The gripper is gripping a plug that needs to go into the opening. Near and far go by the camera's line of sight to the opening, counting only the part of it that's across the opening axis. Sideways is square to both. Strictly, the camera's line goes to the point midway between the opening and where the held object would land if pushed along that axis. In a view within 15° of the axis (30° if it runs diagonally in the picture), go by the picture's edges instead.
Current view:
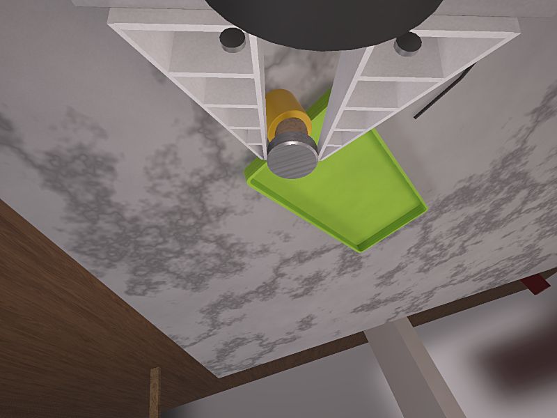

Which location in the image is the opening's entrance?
[290, 132]
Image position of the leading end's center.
[291, 131]
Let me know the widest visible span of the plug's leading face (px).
31
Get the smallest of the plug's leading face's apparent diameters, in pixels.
26
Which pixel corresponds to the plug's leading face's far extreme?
[297, 142]
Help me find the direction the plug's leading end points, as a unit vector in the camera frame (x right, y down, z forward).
[0.01, -0.81, 0.59]
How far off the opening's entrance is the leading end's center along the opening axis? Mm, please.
4.3 mm
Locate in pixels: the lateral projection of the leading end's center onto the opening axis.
[292, 136]
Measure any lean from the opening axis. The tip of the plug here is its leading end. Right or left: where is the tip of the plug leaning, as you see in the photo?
right
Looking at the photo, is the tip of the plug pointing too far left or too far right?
It's pointing too far right.
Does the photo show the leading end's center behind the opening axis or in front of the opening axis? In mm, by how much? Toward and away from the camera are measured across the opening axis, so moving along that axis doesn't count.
3.5 mm in front
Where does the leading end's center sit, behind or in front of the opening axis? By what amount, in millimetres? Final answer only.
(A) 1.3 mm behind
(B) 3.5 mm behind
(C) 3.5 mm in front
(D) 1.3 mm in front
C
